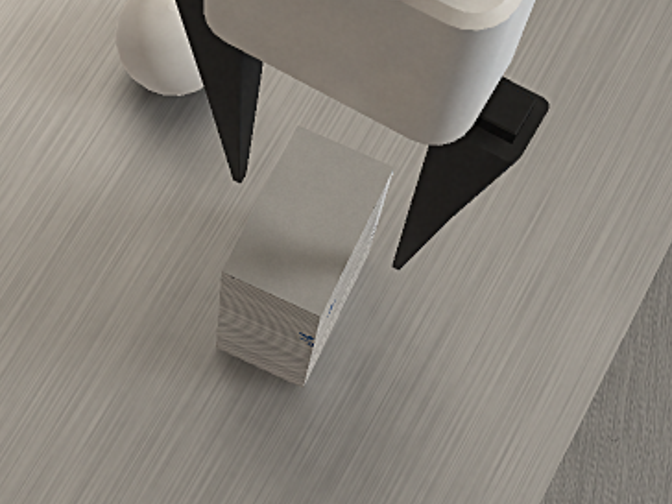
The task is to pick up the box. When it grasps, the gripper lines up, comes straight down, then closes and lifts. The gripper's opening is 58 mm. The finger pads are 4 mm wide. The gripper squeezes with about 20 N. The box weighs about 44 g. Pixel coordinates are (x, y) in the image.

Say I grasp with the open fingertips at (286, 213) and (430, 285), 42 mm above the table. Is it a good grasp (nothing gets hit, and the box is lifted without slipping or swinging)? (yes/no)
no
